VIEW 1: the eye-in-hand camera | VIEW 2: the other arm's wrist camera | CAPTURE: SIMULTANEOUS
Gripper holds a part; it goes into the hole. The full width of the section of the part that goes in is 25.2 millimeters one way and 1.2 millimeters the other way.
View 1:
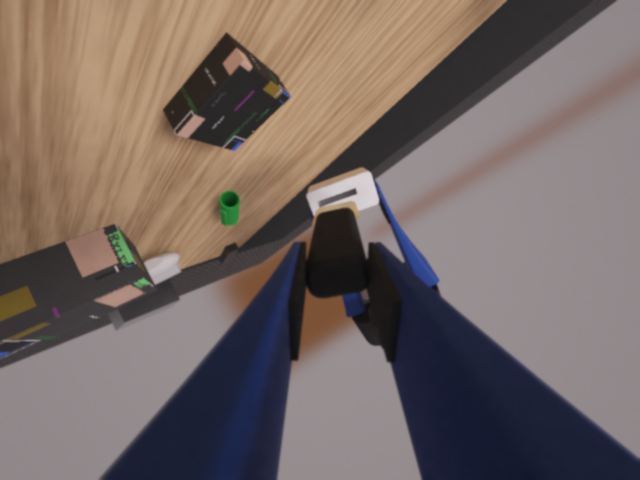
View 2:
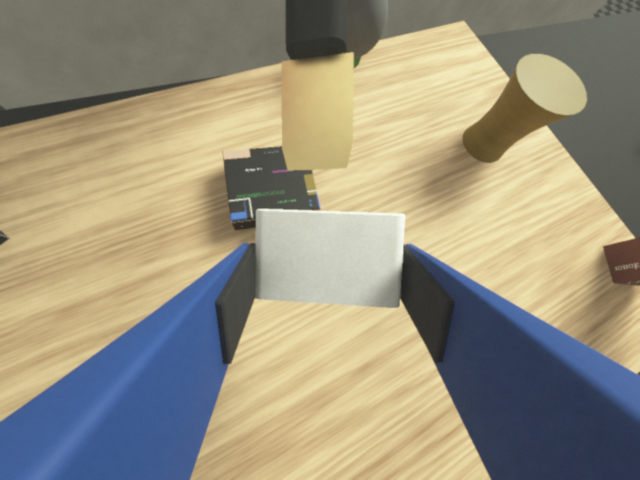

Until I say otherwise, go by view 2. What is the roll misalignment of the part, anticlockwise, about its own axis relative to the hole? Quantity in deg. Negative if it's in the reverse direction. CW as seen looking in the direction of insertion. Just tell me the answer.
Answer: -7
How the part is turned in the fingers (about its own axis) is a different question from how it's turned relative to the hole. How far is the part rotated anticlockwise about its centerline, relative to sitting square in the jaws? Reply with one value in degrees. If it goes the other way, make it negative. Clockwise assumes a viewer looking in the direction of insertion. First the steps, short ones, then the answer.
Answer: Across its tip, its midline runs from (288, 170) to (346, 168)
Square in the fingers, that would run from (291, 171) to (344, 167)
So it's rolled about 14° anticlockwise
Answer: 14
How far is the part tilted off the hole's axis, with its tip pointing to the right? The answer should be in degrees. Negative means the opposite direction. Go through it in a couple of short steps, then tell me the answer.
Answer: Tip at (316, 169)
50 mm back along its center line: (316, 20)
If it were straight, that would be at (322, 20)
The difference has a component of 5.6 px to the left
At about 2.95 px/mm, that's 5.6 / 2.95 = 1.9 mm
Its back end leans asin(1.9 / 50) = 2° that way, so its tip points to the right
Answer: 2
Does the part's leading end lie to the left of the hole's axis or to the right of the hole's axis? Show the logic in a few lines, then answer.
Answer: Tip at (316, 169), hole at (321, 212)
Gap along the axis ≈ 14.8 mm
Pushed straight in, it lands at (315, 211)
Its miss has a component of 6.1 px to the left
Scale that way ≈ 2.81 px/mm
Offset = 6.1 / 2.81 = 2.2 mm
Answer: Left
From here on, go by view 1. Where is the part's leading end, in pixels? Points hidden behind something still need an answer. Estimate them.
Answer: (335, 204)
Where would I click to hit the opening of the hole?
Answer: (337, 197)
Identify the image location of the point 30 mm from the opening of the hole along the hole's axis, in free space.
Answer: (339, 207)
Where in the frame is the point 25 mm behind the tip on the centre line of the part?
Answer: (335, 214)
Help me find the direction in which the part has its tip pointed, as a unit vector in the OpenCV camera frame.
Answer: [0.05, -0.34, 0.94]
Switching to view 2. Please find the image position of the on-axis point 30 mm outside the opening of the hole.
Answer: (324, 125)
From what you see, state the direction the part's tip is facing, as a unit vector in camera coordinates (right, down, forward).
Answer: [0.00, 1.00, 0.06]
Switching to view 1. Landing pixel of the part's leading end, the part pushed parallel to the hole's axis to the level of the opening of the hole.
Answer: (334, 199)
